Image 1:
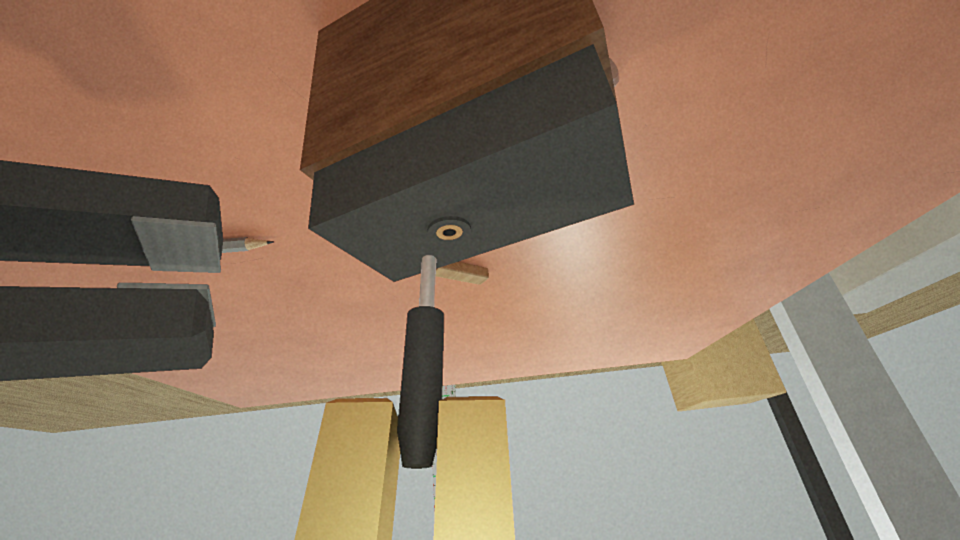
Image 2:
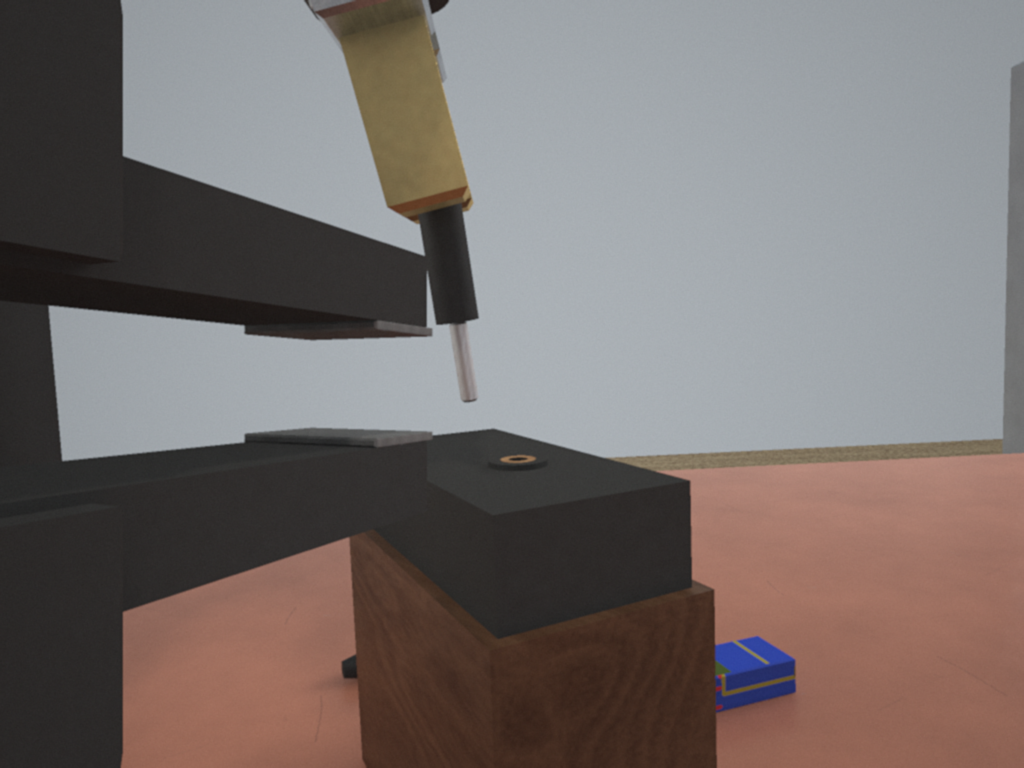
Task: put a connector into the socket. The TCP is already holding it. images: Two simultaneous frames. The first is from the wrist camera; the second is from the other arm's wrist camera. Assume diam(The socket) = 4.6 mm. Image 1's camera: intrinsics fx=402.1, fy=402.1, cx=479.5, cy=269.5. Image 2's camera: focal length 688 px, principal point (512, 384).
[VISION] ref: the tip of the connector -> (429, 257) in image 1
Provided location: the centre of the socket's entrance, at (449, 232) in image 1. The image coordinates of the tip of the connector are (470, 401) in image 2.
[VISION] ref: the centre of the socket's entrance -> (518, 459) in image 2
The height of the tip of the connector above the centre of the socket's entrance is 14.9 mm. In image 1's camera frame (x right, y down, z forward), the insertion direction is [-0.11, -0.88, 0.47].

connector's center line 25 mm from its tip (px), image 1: (424, 340)
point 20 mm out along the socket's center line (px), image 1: (454, 288)
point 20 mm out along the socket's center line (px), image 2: (514, 374)
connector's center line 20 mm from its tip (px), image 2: (456, 312)
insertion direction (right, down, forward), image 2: [0.04, 1.00, 0.08]
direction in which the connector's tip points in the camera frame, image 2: [0.14, 0.98, 0.17]
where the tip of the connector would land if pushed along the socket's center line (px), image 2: (472, 466)
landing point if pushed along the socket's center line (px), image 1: (426, 214)

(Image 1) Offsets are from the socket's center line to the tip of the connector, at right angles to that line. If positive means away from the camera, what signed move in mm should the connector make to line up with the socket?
+10 mm

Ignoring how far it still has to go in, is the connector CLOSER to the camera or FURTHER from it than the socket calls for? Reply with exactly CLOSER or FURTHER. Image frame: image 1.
CLOSER

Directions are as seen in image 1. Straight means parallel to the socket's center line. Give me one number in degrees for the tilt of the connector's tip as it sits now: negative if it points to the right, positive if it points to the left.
-5°

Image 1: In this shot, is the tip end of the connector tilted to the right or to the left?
It's tilted to the right.

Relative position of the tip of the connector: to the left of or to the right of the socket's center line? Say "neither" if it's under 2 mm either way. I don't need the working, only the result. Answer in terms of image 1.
left

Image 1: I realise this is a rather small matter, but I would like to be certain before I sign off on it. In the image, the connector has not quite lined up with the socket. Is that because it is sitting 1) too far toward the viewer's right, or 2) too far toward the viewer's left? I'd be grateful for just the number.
2

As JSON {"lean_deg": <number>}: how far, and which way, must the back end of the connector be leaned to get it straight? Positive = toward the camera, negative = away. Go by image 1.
{"lean_deg": -6}

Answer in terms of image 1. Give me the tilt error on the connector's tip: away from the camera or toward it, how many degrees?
Away from the camera, 6°

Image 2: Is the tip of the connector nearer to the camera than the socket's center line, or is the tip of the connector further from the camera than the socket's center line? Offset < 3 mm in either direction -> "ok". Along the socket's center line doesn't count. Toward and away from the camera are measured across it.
nearer

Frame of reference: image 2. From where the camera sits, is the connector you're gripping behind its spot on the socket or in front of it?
In front

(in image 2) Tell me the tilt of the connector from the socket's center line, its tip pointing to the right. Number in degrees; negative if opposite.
6

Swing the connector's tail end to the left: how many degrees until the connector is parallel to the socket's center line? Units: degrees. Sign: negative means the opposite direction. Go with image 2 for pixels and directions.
-6

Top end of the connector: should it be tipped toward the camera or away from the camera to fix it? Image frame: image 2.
away
